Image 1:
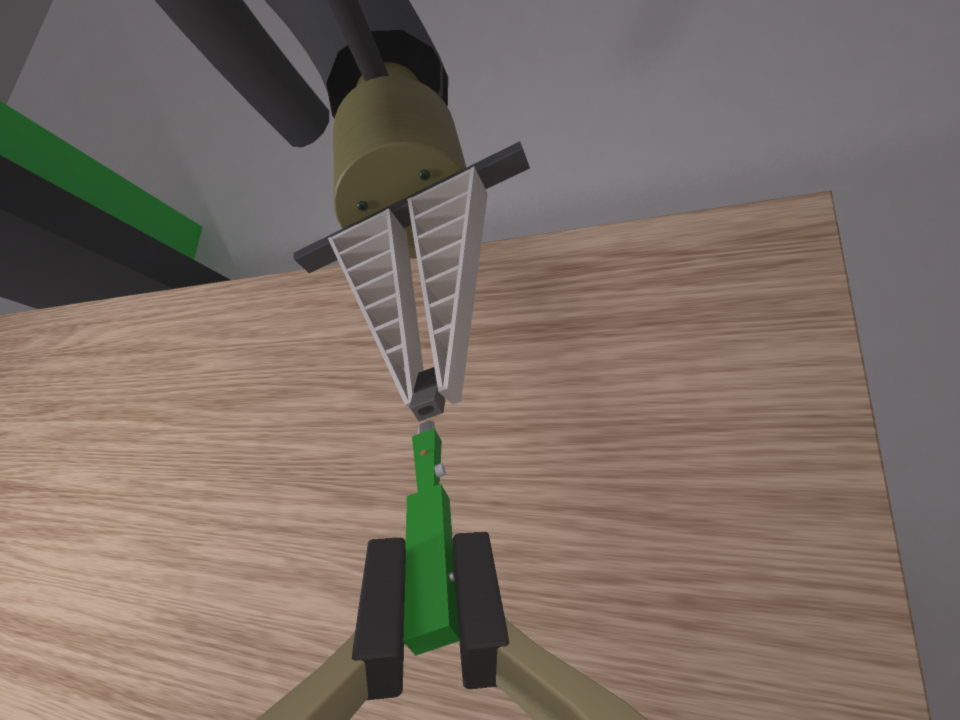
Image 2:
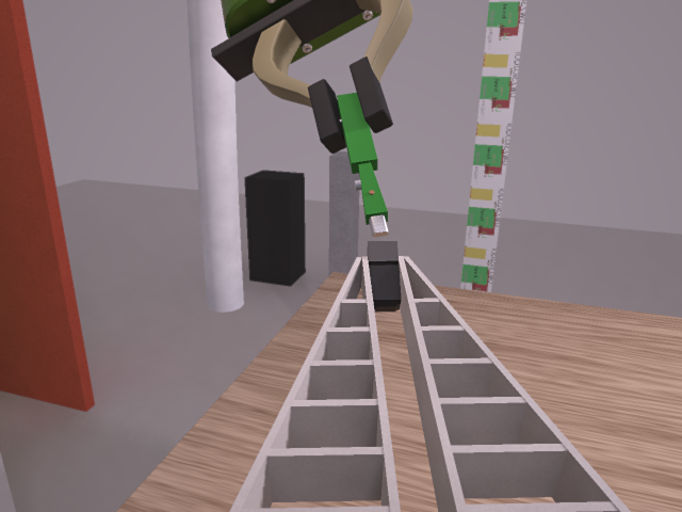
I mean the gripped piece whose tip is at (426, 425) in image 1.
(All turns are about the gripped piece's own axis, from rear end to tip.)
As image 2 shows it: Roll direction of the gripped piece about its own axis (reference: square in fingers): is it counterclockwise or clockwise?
Clockwise
